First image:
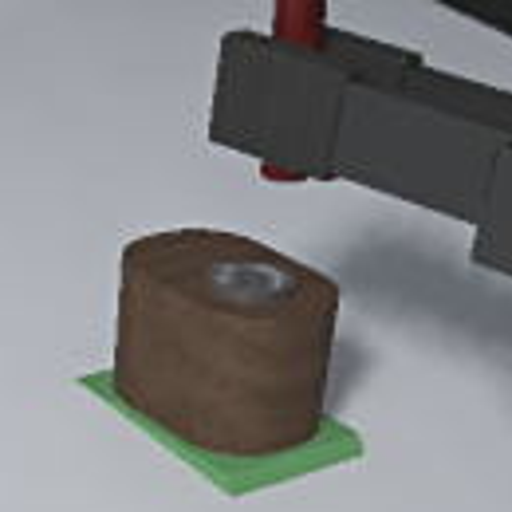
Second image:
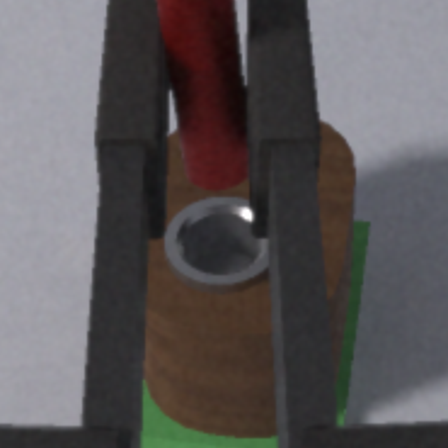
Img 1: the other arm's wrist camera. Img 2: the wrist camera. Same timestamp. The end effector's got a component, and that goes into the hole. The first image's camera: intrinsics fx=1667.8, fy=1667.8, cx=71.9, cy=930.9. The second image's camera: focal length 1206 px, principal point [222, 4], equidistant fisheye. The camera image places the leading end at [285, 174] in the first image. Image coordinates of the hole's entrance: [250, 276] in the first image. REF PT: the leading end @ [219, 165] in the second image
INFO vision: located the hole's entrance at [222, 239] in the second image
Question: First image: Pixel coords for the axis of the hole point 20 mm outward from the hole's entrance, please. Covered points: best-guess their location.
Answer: [264, 159]
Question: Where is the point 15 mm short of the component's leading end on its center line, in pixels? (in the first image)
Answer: [293, 79]
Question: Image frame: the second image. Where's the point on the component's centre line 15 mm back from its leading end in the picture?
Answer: [205, 71]
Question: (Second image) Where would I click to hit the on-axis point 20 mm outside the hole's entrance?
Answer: [214, 132]
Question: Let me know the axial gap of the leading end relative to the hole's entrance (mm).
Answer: 19
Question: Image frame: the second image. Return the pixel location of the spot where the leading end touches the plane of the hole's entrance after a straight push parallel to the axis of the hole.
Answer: [225, 263]
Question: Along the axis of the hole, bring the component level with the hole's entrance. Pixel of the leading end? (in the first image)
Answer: [270, 283]
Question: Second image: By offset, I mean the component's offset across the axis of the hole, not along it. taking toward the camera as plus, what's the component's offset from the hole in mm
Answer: +4 mm
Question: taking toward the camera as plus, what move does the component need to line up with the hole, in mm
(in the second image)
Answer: -4 mm
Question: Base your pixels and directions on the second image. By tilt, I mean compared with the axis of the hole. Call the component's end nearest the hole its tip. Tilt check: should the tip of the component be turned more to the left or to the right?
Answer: left
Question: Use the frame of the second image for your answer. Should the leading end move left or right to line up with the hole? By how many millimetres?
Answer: 0 mm
